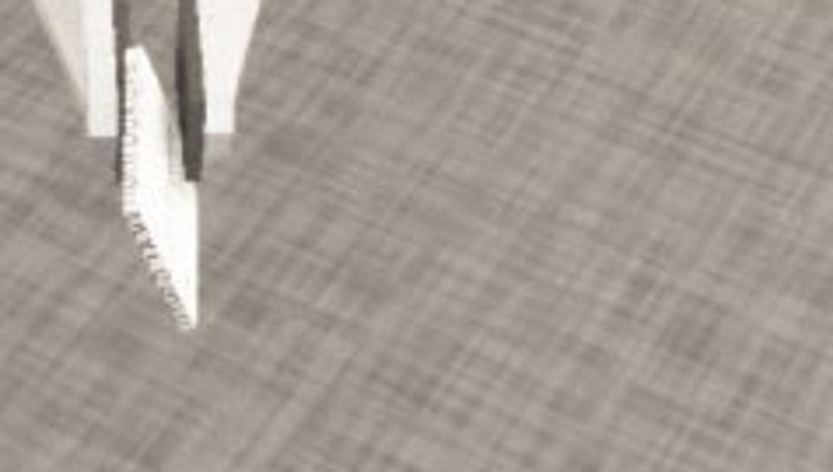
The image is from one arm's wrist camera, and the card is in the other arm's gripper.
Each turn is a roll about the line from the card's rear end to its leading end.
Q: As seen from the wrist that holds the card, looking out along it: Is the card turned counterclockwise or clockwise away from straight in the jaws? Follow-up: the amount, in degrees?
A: 21° clockwise
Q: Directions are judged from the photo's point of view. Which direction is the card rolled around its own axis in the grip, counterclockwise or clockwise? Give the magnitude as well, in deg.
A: 21° counterclockwise
